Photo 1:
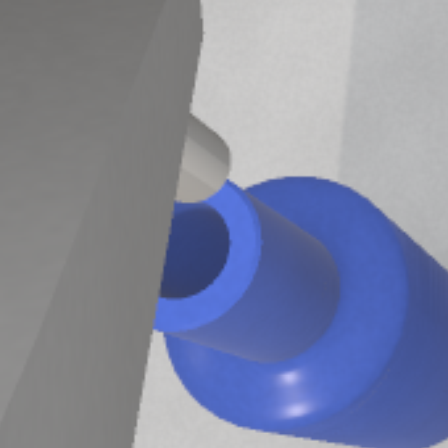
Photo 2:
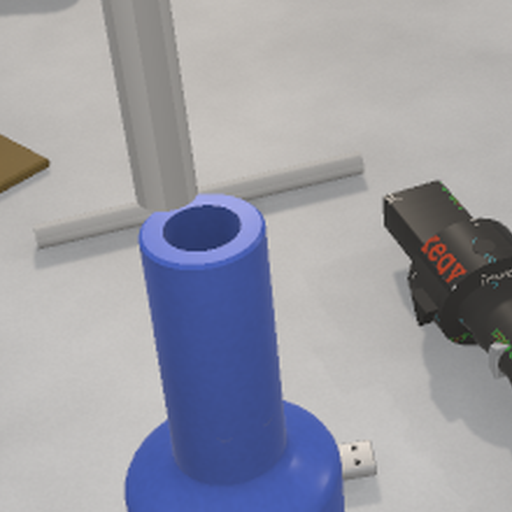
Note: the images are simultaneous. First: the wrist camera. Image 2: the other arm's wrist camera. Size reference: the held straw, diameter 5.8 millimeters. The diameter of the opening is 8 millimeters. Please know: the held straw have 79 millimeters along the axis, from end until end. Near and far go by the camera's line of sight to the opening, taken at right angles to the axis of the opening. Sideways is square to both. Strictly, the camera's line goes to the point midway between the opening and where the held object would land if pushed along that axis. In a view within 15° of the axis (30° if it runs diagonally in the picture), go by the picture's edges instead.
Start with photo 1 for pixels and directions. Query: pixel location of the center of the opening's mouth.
(180, 248)
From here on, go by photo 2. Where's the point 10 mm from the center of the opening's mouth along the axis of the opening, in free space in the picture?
(191, 146)
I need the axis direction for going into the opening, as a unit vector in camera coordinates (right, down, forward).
[-0.01, 0.83, 0.55]
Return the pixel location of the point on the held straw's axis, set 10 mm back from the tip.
(152, 105)
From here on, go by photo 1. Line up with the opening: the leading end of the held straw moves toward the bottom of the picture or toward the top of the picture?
Down
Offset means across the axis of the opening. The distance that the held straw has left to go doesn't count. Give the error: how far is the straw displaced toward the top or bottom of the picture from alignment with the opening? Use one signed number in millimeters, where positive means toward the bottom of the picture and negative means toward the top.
-5.9 mm
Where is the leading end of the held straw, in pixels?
(193, 165)
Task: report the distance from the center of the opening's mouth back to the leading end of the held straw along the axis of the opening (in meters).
0.0083
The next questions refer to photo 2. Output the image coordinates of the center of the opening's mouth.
(202, 227)
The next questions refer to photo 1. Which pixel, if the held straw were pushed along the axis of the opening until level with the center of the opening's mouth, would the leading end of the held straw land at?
(223, 184)
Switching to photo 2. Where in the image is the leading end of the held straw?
(167, 193)
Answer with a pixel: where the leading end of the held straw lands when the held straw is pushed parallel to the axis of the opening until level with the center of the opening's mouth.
(177, 262)
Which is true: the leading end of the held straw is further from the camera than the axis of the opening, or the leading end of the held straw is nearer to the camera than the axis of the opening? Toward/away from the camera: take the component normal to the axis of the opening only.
Nearer
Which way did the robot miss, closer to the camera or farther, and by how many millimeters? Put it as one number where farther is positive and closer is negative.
-5.1 mm
